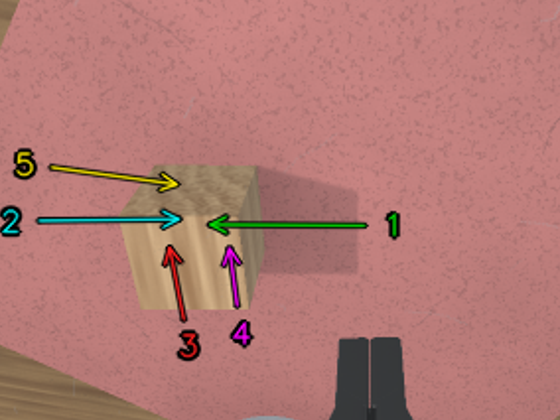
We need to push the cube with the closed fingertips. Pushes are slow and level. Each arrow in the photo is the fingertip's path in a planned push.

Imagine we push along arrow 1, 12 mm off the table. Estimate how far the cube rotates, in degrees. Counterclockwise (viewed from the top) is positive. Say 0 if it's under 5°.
0
